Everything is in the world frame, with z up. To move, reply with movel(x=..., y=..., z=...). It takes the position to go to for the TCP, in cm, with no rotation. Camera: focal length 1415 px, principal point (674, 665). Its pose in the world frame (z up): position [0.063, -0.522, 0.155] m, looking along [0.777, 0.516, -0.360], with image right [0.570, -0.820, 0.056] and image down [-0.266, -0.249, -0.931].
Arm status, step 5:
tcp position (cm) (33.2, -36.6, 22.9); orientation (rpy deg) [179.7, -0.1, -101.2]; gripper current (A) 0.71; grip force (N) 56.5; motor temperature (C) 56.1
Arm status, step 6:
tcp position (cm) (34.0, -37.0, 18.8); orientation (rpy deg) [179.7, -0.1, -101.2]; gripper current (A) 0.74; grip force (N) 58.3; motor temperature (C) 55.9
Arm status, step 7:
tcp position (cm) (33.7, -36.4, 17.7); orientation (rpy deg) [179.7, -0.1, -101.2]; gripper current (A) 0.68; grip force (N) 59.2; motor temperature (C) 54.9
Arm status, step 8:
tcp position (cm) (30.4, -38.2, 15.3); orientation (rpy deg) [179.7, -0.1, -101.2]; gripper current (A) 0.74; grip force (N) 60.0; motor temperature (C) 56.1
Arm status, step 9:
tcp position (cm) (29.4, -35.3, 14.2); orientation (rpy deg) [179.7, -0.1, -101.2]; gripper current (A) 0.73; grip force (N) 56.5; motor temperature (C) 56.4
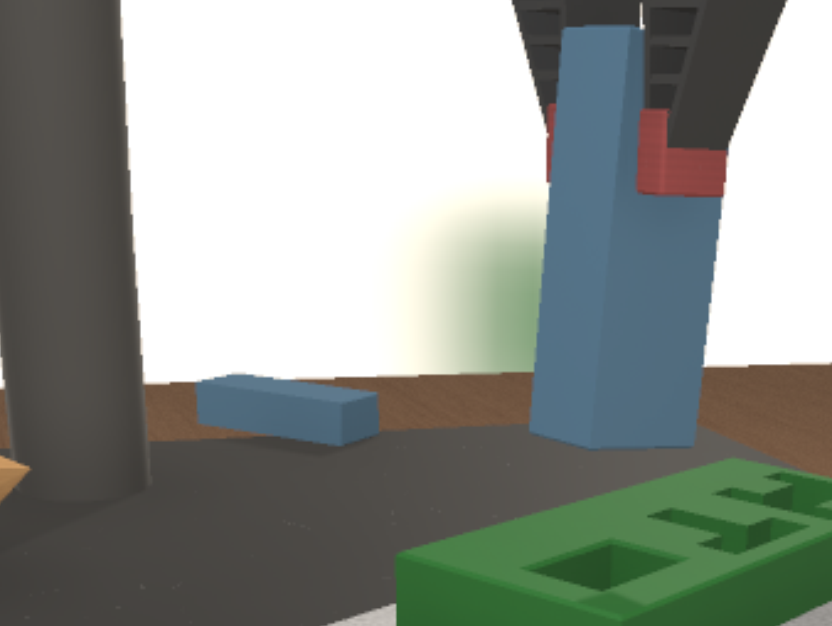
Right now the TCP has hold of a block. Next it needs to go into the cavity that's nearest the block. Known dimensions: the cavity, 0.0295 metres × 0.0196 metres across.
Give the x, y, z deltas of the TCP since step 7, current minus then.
(-4.3, 1.1, -3.5)
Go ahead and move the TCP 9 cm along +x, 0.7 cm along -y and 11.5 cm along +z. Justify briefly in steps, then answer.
Now at (29.4, -35.3, 14.2)
Move by (9.0, -0.7, 11.5)
x: 29.4 + 9.0 = 38.4
y: -35.3 - 0.7 = -36.0
z: 14.2 + 11.5 = 25.7
Answer: movel(x=38.4, y=-36.0, z=25.7)
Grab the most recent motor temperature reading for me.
56.4 C
